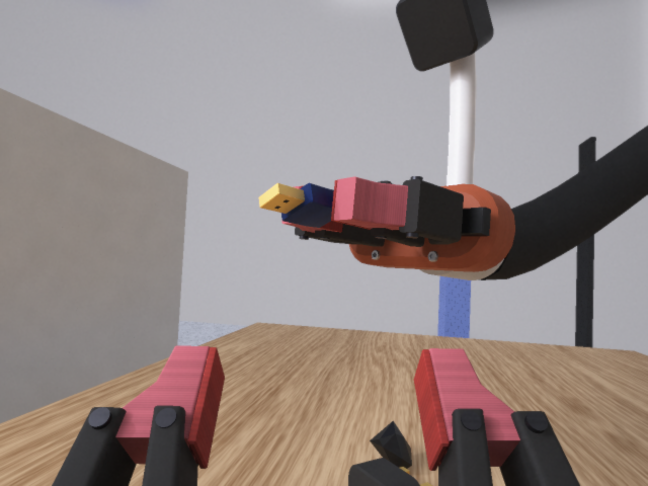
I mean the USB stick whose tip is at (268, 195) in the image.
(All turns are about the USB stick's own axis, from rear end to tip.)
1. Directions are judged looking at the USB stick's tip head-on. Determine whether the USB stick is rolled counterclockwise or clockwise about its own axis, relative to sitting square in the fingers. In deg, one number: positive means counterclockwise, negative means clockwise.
21
